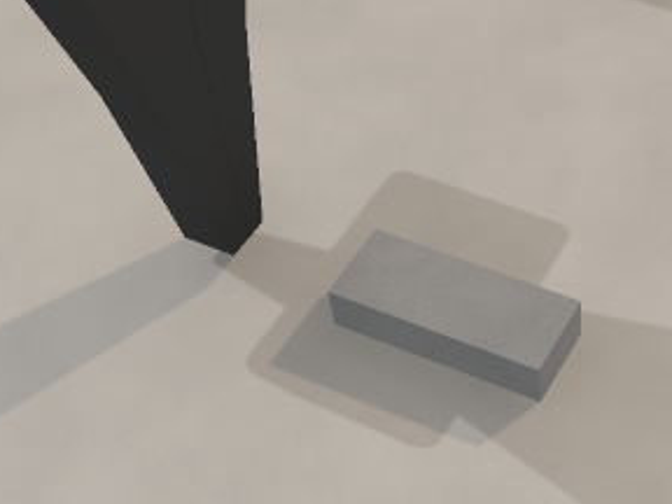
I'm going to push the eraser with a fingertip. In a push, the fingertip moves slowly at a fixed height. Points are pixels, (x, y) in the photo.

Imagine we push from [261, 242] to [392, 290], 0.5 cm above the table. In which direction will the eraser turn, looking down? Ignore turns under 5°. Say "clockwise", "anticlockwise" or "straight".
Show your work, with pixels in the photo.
In the photo, it goes mostly right.
The center of mass is at [455, 312]. Projected to the push's height, it's at [456, 316].
The push's line passes through the center of mass.
Pushing right, through the center of mass, slides it with almost no turn.
Answer: straight
